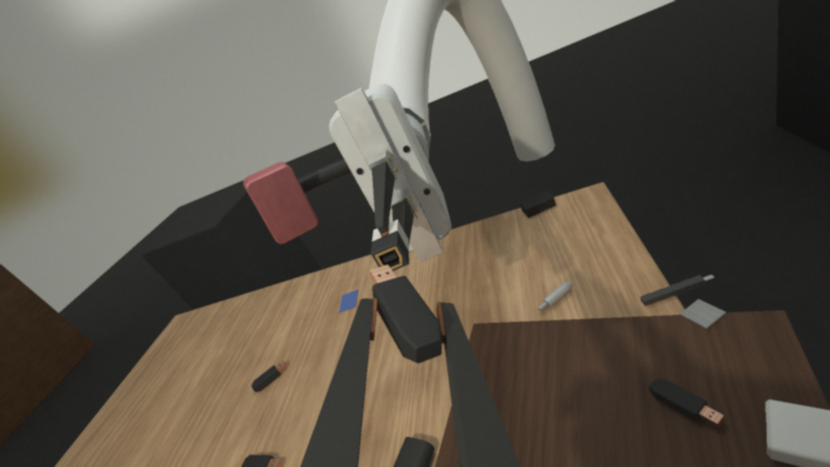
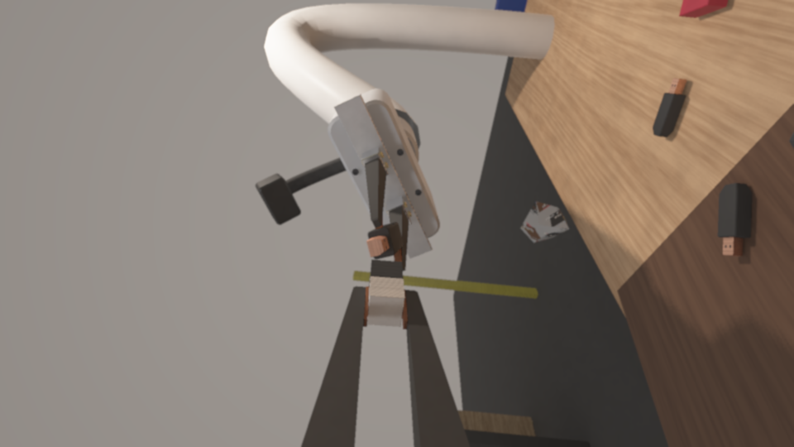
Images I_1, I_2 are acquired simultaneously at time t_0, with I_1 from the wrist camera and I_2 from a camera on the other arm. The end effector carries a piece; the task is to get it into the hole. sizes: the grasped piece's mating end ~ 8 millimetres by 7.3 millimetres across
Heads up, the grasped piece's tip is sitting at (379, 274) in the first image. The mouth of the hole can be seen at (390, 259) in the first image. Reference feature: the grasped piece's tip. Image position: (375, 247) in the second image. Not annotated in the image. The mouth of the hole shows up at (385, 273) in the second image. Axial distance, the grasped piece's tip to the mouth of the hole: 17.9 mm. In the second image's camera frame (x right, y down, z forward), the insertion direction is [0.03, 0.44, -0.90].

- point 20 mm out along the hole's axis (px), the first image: (389, 283)
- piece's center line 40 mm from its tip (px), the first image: (419, 336)
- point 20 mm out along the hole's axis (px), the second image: (385, 250)
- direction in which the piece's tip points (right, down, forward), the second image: [-0.17, 0.10, -0.98]
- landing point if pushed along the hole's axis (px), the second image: (374, 268)
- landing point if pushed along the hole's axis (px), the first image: (381, 253)

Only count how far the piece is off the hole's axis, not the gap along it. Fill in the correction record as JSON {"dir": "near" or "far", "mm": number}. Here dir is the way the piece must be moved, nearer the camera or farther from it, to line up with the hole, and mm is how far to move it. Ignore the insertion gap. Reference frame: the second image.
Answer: {"dir": "far", "mm": 2.7}

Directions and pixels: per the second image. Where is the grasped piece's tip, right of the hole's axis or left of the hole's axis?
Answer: left

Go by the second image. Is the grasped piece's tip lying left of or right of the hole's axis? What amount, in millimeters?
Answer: left, 4.5 mm

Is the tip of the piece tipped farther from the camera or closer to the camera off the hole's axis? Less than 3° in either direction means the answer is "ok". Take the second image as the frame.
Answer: closer

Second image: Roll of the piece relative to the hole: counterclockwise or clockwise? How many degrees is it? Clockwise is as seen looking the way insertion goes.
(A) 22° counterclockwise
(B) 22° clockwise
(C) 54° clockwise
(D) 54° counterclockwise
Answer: B

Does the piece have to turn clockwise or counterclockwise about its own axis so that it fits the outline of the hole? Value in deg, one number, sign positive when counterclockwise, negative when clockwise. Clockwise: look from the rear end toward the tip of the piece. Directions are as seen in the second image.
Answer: 22

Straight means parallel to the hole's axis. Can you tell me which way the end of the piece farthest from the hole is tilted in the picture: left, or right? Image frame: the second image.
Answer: Right

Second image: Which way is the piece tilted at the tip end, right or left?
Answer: Left
